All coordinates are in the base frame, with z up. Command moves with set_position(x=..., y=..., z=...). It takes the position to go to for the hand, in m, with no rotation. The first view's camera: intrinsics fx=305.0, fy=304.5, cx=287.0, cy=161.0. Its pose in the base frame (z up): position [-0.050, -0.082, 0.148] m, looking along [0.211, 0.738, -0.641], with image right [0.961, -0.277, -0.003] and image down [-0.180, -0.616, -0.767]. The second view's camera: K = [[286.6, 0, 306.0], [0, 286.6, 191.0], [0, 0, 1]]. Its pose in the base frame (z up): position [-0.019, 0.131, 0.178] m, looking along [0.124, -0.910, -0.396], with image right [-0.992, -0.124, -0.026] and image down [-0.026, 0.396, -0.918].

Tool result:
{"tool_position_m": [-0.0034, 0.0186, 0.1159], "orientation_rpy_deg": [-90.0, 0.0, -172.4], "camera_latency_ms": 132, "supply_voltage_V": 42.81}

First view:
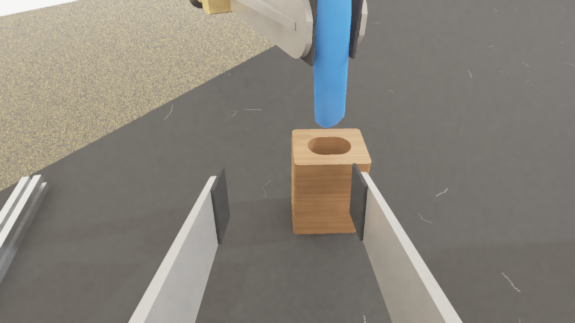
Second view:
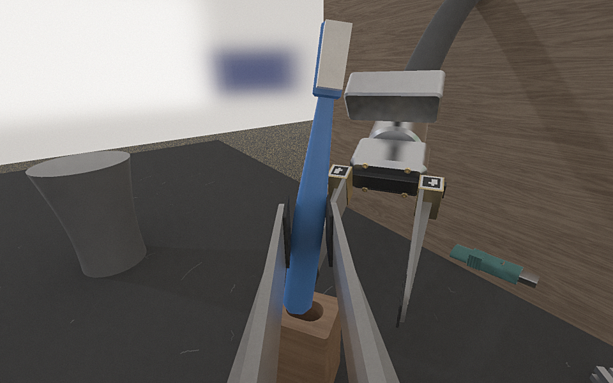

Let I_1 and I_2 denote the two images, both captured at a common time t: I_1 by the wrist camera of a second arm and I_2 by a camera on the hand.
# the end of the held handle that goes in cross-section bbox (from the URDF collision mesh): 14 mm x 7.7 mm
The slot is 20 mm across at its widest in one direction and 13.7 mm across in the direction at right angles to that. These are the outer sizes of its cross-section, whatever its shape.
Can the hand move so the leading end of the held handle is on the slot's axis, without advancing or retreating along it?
set_position(x=-0.0061, y=0.0107, z=0.1159)

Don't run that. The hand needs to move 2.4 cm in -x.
set_position(x=-0.0274, y=0.0186, z=0.1159)
